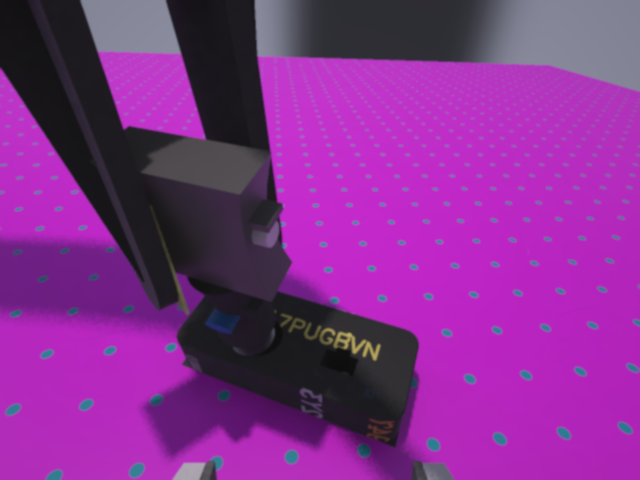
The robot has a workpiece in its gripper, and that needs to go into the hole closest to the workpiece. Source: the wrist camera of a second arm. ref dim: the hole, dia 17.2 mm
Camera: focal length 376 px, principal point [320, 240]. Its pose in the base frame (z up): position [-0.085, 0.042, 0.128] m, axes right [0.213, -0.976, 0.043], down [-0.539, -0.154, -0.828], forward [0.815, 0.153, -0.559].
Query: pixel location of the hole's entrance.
[259, 335]

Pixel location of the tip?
[252, 335]

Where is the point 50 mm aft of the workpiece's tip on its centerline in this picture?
[216, 248]

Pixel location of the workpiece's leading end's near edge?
[257, 354]

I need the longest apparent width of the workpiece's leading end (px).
44 px

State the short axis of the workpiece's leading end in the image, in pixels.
37 px

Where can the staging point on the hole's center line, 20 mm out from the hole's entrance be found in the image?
[252, 301]

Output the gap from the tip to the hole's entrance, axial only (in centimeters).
0.1 cm

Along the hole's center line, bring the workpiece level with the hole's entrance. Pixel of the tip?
[253, 337]

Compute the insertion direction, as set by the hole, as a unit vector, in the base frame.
[0.16, -0.02, -0.99]

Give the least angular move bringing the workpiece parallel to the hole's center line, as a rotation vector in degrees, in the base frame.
[1, 7, 0]

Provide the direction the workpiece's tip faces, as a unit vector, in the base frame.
[0.27, -0.05, -0.96]

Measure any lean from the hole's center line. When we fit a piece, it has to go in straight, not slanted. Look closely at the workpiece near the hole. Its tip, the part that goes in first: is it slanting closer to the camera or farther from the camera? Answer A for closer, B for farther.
B

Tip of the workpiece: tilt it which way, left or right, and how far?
4.5° to the left
